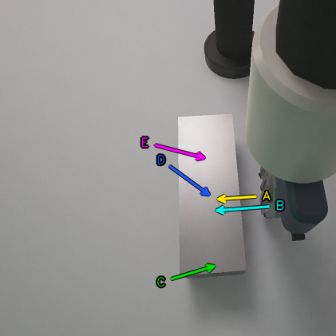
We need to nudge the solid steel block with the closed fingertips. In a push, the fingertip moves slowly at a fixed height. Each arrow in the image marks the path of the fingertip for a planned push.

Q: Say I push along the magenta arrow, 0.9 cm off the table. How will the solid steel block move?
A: It slides, and turns clockwise by about 20° (seen from above).
